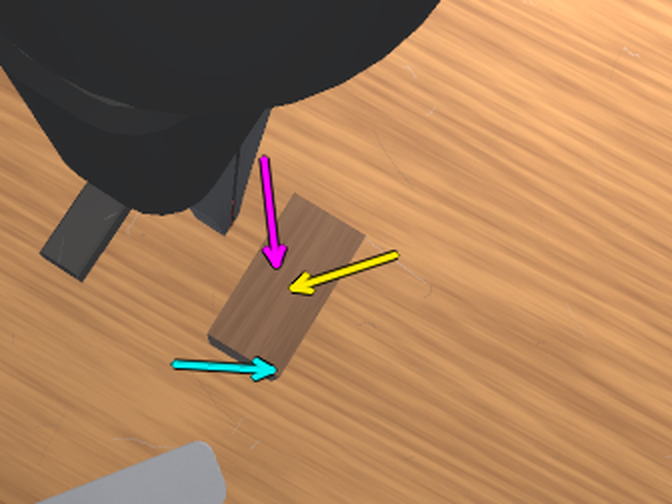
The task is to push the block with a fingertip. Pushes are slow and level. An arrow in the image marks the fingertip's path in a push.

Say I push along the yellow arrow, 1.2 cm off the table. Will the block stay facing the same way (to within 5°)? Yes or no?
No
